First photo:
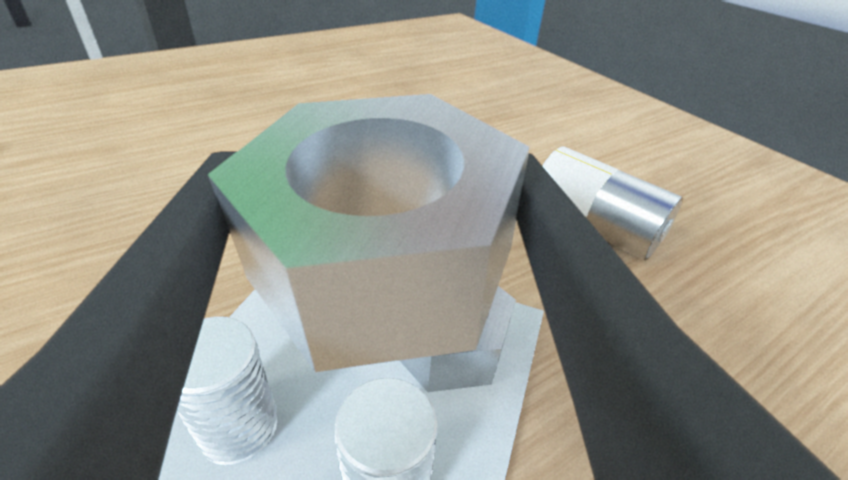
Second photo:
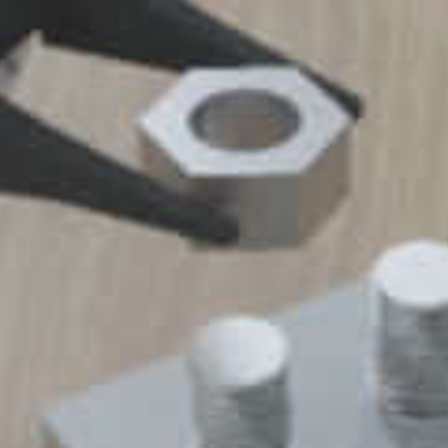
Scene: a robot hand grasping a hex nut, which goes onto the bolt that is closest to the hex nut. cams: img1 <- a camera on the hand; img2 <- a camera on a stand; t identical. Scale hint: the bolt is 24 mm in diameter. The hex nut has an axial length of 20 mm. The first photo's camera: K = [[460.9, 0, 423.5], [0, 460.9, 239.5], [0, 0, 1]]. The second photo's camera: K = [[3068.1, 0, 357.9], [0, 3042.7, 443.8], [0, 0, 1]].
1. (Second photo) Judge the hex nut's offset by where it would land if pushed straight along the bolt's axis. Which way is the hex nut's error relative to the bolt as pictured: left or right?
Right
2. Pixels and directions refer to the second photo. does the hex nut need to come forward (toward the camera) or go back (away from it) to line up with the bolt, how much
back, 2 mm
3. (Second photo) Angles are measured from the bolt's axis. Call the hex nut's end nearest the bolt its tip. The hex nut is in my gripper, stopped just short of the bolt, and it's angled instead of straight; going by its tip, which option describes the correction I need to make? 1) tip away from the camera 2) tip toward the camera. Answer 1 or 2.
1
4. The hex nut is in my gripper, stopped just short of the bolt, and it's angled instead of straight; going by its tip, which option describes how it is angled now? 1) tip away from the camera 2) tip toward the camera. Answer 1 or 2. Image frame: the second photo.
2
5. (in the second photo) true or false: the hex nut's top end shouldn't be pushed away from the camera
true
